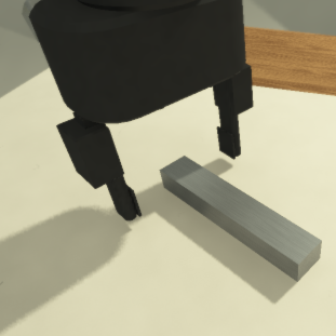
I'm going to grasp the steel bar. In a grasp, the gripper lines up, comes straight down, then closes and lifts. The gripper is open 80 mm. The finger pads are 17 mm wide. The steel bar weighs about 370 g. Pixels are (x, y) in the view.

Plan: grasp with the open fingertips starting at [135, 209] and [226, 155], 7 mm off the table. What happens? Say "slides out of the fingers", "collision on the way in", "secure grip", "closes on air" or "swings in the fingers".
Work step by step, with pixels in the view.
Way in: clear.
The fingers overlap it by 10 mm from their tips.
Width at the pads: 22 mm
Once gripped, the pads press on it head-on.
Weight: about 370 g
Center of mass: [234, 211], 51 mm horizontally from the middle of where it's gripped
The pads can hold that.
Answer: secure grip
